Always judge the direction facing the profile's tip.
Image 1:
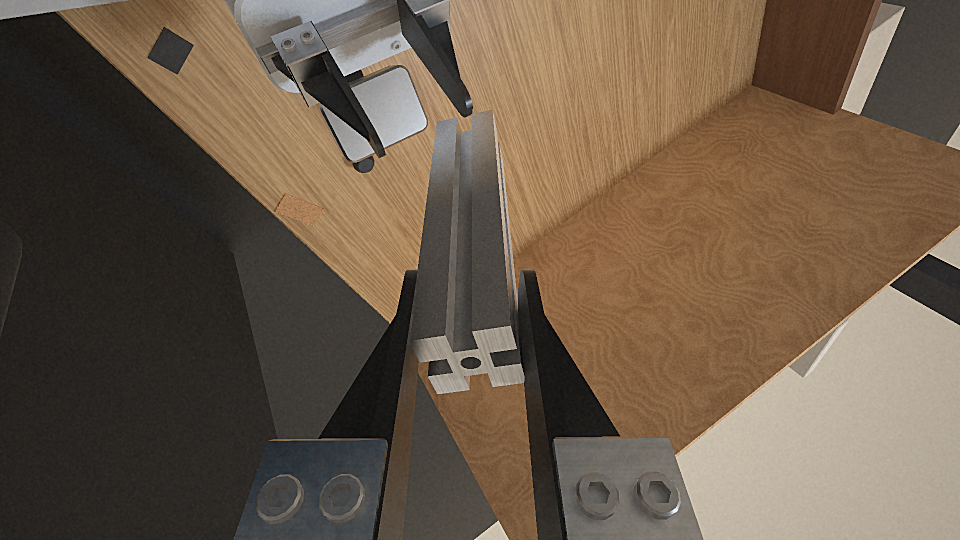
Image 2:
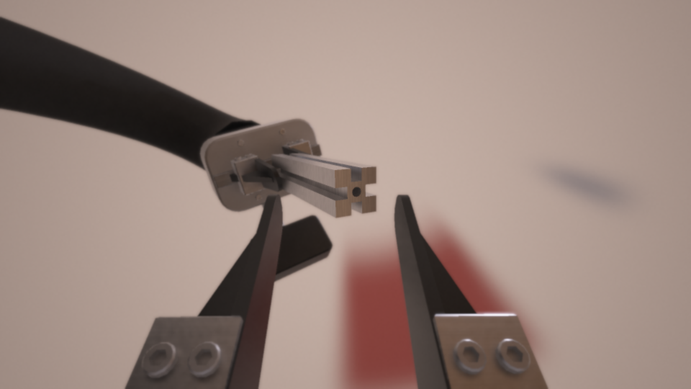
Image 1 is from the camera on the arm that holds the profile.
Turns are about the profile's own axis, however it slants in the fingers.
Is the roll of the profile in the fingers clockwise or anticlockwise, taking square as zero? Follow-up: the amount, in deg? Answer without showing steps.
13° clockwise

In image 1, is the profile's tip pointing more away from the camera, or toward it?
Away
